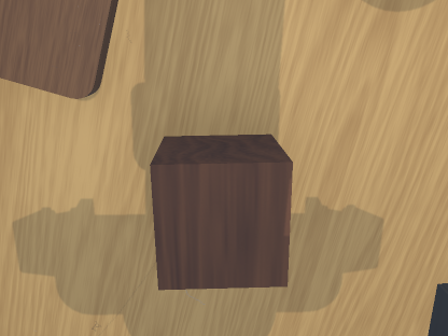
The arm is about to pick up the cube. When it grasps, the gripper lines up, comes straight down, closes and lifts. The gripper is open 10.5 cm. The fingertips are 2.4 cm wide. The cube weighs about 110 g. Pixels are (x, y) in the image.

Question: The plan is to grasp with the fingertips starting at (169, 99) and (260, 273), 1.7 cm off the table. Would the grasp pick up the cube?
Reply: Yes.
